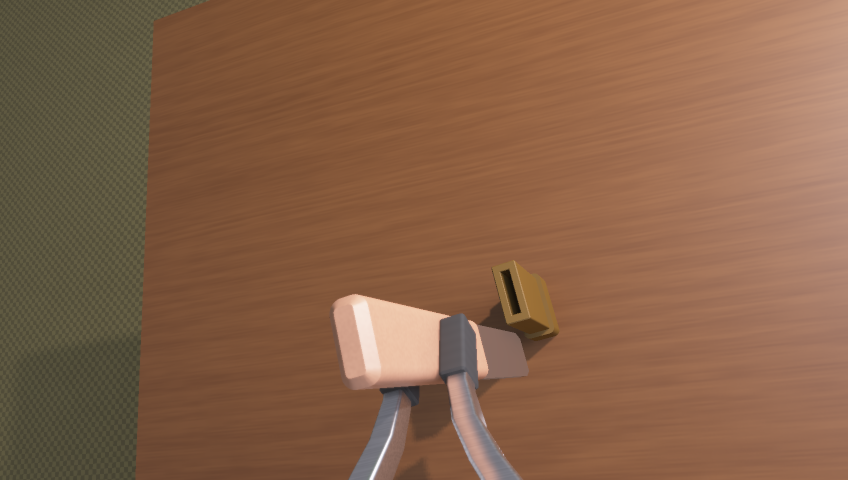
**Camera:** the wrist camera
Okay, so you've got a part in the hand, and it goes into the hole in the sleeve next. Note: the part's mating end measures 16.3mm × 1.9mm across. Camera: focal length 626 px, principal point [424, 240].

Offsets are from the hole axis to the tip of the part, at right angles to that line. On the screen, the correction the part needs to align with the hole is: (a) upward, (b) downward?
(a) upward
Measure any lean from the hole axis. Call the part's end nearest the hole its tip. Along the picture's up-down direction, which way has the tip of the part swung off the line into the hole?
Upward
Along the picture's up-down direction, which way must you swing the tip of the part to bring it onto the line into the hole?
Downward
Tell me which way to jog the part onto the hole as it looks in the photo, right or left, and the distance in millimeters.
Left, 4 millimeters
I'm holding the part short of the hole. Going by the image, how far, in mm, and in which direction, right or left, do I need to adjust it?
4 mm, left
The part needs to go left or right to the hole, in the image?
Left
